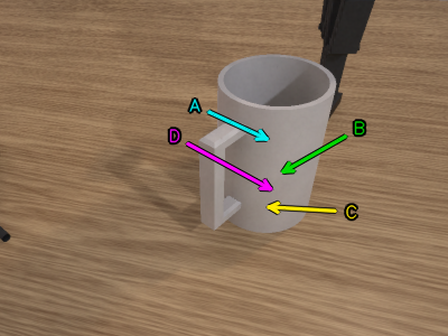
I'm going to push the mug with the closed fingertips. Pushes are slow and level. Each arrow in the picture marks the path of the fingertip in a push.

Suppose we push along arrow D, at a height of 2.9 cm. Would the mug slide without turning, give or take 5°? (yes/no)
no
